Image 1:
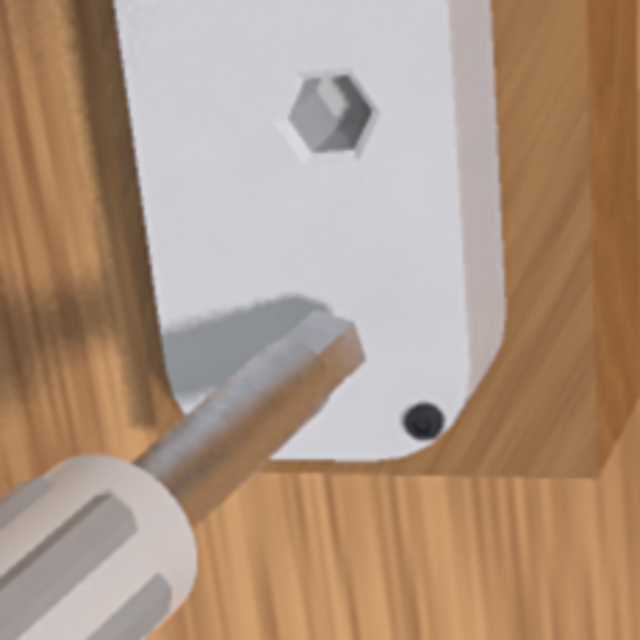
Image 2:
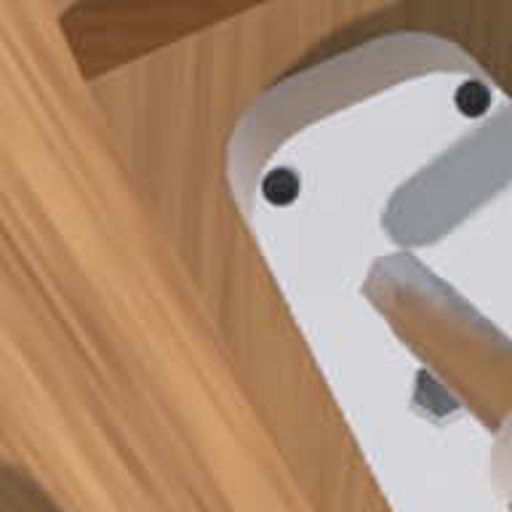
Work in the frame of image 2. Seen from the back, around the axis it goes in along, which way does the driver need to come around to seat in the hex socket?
Counterclockwise

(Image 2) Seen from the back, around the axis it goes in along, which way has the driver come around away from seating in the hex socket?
Clockwise

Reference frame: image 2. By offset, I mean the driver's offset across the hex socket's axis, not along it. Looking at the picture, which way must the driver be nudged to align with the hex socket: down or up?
Down

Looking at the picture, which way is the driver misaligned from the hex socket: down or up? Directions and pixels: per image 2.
Up

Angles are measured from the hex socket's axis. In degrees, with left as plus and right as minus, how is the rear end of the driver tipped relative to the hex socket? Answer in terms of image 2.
-7°

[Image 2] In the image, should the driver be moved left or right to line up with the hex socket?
Right

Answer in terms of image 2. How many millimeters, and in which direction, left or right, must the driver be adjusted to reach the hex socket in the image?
7.9 mm, right
